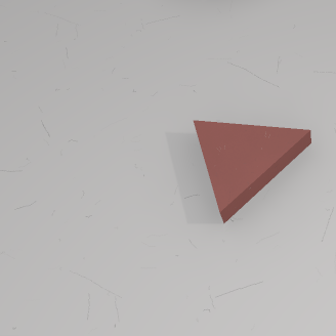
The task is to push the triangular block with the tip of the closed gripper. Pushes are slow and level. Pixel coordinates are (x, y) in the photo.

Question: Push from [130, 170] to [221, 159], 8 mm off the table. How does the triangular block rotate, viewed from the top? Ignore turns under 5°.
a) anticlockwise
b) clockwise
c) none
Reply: c
